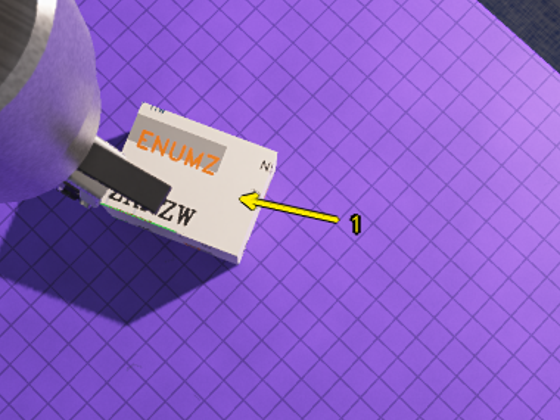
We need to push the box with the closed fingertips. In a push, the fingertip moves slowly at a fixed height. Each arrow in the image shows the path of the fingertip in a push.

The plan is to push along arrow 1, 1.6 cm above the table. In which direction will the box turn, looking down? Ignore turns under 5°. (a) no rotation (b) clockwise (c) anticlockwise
a

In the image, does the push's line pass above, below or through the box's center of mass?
Through it

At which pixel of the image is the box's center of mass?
(192, 185)

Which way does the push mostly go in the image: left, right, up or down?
left

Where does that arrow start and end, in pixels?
From (336, 219) to (242, 199)
